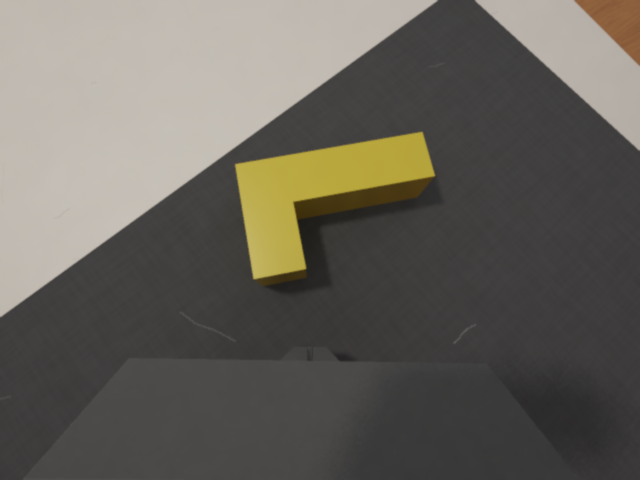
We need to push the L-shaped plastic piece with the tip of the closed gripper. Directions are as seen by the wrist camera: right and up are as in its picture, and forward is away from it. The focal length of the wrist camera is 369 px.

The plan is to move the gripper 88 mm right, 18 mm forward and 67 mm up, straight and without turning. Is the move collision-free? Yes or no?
Yes
